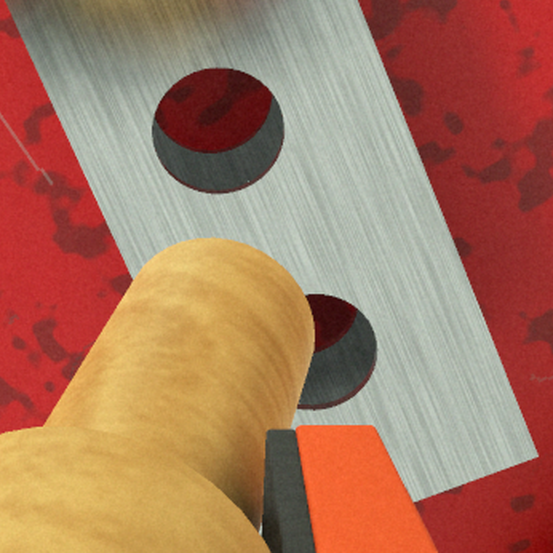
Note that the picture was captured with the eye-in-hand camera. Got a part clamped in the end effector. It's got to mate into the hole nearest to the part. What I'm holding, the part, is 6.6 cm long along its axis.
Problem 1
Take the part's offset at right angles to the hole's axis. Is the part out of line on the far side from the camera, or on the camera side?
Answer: On the camera side, 2.8 mm.

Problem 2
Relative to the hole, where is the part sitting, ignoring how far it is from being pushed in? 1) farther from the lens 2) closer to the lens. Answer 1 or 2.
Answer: 2

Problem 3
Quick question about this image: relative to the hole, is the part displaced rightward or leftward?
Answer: It's displaced leftward.

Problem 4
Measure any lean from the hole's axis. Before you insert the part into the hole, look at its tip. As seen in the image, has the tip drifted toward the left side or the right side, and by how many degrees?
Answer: The right side, 14 degrees
